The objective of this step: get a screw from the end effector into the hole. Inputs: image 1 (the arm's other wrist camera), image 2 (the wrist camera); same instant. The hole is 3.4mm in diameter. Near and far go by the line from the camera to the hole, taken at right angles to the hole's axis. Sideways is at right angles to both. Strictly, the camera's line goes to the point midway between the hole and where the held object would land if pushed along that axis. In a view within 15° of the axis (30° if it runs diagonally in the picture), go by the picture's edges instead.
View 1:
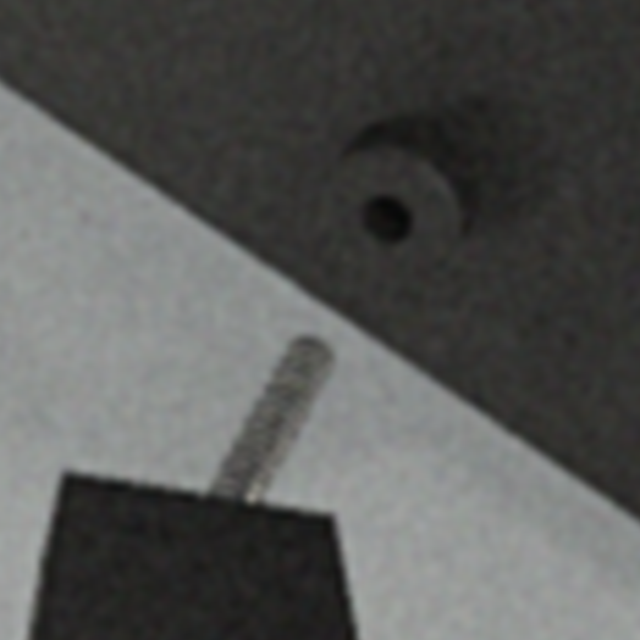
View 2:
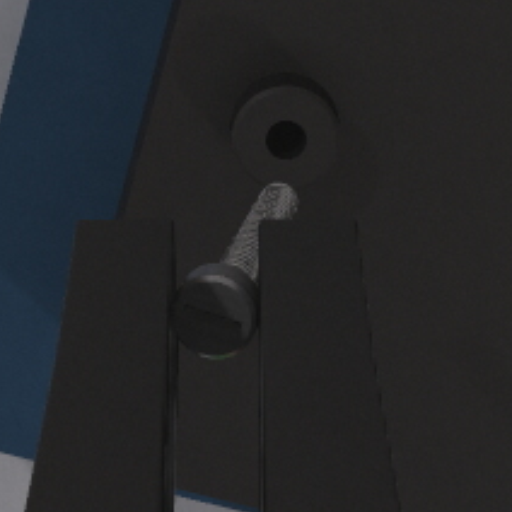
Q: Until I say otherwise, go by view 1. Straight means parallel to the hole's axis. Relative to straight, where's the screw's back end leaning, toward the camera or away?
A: It's leaning away from the camera.
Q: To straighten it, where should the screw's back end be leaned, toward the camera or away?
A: It should be leaned toward the camera.
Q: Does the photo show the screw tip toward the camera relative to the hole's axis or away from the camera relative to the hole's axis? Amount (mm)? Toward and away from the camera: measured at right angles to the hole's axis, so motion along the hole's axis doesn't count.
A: Away, 0.7 mm
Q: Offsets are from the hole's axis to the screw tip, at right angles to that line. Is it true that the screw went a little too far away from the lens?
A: Yes
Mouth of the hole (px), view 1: (387, 218)
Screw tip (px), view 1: (313, 352)
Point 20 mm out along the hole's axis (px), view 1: (278, 387)
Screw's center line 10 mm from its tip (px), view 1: (246, 473)
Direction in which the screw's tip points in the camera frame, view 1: [0.39, -0.59, 0.71]
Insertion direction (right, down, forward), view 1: [0.35, -0.44, 0.83]
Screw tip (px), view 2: (279, 200)
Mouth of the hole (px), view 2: (286, 140)
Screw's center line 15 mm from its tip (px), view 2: (241, 267)
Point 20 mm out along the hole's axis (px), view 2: (292, 218)
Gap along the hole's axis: 14.6 mm
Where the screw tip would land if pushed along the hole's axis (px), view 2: (275, 144)
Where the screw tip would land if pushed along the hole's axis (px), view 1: (389, 232)
